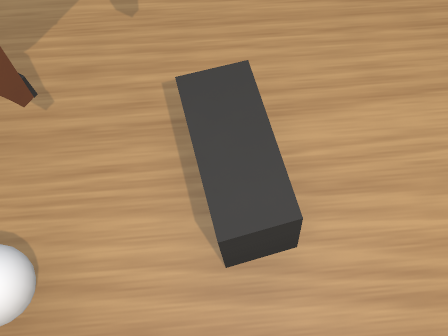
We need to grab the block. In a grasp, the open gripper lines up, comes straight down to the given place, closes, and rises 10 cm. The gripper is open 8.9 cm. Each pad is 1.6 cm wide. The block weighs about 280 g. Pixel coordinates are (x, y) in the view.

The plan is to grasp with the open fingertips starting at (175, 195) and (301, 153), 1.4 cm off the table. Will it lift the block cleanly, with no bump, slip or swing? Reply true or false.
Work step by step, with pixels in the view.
Way in: clear.
The fingers overlap it by 4.3 cm from their tips.
Width at the pads: 4.8 cm
Once gripped, the pads press on it head-on.
Weight: about 280 g
Center of mass: (237, 163), 0.2 cm horizontally from the middle of where it's gripped
The pads can hold that.
Answer: true
